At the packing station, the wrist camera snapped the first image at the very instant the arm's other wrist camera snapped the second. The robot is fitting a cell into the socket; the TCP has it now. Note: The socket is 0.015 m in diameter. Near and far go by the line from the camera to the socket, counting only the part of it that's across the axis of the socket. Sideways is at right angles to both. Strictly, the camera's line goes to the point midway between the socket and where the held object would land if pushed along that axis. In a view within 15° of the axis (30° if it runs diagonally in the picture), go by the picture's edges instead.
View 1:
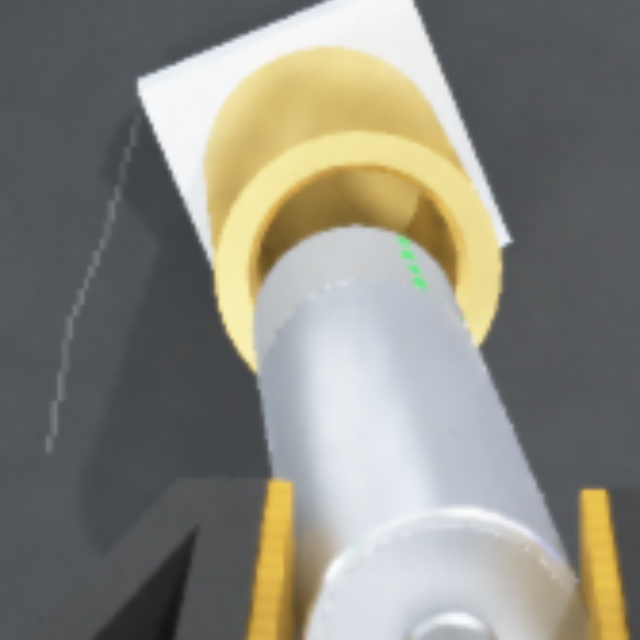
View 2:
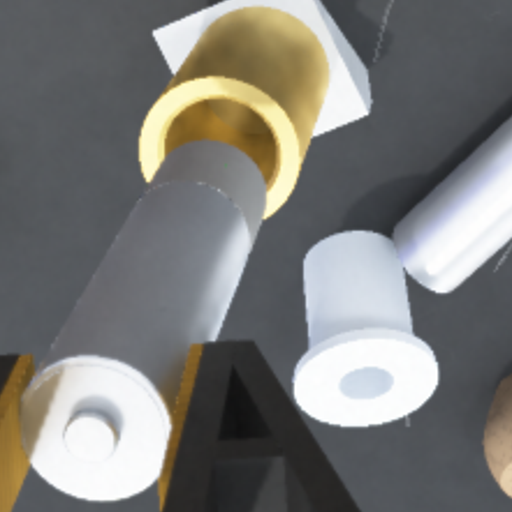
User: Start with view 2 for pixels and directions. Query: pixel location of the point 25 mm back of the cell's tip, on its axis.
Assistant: x=161, y=294

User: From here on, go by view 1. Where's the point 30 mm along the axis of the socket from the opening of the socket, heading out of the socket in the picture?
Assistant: x=403, y=417

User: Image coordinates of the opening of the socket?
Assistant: x=358, y=272

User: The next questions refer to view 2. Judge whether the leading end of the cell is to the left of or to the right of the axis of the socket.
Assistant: right

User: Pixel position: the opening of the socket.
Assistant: x=219, y=154

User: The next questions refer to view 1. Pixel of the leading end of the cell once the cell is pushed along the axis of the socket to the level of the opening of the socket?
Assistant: x=340, y=273

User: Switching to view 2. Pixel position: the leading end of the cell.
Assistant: x=210, y=193

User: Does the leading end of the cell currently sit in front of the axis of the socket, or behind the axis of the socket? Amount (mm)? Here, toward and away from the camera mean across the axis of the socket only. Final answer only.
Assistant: 1 mm in front

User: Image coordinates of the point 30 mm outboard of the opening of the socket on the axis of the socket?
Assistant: x=164, y=262

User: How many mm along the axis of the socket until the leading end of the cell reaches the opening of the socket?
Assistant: 12 mm

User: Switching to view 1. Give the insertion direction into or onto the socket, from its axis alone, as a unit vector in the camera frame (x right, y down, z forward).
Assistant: [-0.03, -0.10, 0.99]

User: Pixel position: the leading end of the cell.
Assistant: x=355, y=326

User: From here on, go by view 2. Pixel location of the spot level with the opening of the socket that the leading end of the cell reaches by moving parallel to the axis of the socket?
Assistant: x=229, y=153
